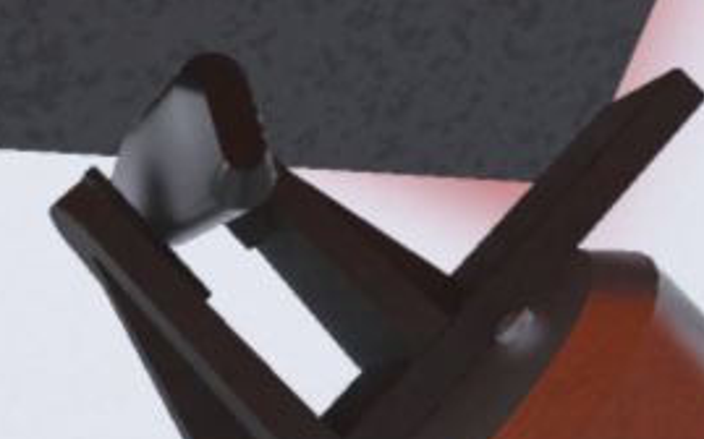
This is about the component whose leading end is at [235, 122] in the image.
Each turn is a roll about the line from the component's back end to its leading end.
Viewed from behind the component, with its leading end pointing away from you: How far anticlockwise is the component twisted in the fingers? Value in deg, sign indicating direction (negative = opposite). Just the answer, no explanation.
+26.2
